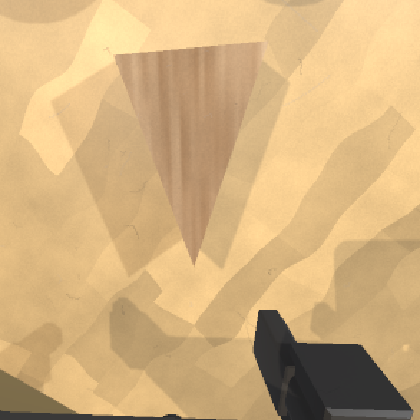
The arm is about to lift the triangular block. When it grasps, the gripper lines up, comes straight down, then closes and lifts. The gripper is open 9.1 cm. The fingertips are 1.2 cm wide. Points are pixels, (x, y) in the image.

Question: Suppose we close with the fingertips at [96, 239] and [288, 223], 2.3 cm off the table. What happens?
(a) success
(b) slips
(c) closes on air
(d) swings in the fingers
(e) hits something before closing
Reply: a
